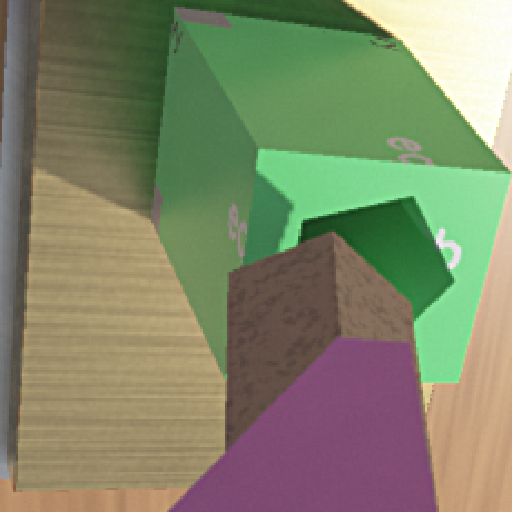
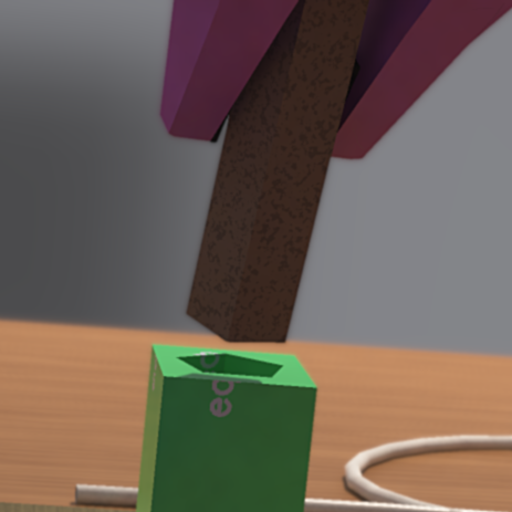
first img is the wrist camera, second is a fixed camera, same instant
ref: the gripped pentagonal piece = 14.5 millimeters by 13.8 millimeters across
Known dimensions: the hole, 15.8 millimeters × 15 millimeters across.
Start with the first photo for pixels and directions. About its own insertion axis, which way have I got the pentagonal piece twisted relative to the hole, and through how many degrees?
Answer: Counterclockwise, through 19 degrees.
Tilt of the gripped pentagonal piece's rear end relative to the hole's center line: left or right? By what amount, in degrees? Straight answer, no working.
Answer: left, 14°
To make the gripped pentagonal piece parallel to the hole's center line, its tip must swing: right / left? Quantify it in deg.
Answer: left, 14°
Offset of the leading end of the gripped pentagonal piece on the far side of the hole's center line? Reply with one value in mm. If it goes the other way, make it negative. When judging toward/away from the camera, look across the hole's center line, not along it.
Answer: -5
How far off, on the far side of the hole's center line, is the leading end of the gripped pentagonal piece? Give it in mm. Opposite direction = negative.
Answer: -5
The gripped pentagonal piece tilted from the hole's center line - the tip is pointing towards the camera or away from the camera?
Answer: away
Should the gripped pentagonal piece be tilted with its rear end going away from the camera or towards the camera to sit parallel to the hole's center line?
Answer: away
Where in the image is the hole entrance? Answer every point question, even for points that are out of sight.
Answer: [367, 276]
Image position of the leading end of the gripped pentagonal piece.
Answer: [316, 312]
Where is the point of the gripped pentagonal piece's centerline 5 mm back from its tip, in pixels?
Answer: [318, 348]
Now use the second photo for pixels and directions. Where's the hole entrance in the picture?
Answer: [231, 365]
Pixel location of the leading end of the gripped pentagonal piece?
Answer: [239, 322]
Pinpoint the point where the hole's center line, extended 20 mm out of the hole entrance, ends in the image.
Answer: [246, 226]
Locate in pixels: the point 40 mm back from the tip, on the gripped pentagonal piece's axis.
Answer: [302, 47]
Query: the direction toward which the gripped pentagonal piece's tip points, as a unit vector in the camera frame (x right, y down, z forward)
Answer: [-0.20, 0.89, 0.40]
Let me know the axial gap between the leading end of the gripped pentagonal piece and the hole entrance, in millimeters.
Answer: 7 mm
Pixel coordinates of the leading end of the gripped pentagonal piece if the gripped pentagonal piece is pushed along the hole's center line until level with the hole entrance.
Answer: [233, 375]
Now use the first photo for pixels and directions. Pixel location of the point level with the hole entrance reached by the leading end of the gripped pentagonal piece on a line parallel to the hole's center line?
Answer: [290, 266]
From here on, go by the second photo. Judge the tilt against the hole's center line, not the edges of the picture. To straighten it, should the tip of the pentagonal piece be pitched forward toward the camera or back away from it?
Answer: The tip should be pitched forward toward the camera.
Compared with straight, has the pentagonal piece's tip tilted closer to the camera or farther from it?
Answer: Farther from the camera.
